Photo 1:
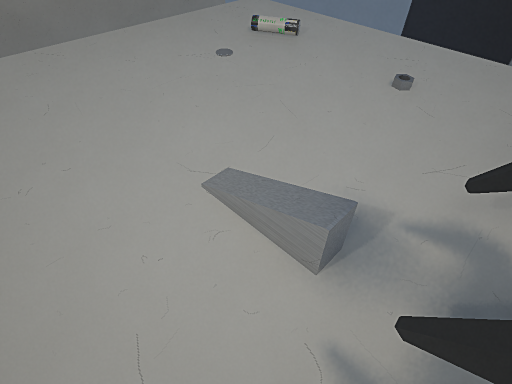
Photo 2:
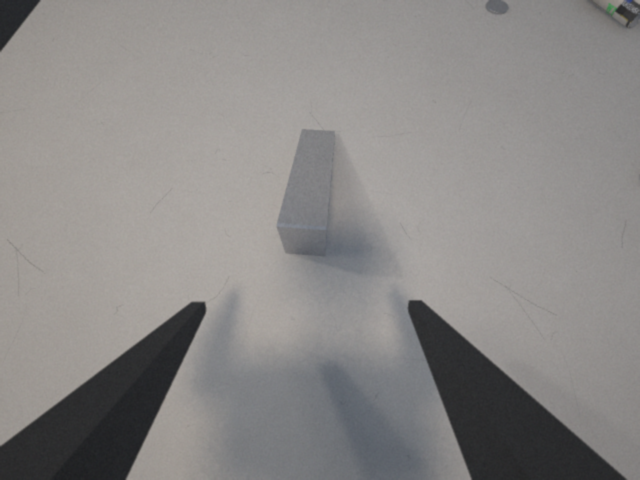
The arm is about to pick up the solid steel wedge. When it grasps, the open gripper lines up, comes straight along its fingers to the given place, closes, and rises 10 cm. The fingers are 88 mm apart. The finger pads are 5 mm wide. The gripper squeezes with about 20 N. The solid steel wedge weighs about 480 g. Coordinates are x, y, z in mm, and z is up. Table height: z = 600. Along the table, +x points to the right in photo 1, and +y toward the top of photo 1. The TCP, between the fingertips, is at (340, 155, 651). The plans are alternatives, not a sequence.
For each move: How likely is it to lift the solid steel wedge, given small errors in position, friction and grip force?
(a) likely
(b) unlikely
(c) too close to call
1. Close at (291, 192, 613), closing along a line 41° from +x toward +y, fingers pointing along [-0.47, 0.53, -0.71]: a
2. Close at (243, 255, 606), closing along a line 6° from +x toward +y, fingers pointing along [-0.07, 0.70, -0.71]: b
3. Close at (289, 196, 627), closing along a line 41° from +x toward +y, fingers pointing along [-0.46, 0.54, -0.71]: a
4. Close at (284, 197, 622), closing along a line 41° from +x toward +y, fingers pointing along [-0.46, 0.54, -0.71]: a
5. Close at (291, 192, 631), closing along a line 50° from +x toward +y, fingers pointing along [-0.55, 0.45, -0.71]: a
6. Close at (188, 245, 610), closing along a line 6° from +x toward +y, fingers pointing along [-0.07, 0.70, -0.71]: b
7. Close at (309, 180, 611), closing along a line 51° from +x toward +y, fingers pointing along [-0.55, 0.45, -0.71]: b
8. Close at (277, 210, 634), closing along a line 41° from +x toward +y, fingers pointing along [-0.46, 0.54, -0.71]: b
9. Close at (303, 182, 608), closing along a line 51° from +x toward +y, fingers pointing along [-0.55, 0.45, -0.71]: c
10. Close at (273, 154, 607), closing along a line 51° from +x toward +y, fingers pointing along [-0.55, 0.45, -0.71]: b
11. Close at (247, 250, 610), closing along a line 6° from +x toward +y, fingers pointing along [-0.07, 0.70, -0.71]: b
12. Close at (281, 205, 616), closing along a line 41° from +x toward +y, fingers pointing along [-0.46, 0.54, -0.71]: a
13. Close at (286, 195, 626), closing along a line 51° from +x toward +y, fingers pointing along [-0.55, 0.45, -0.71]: a
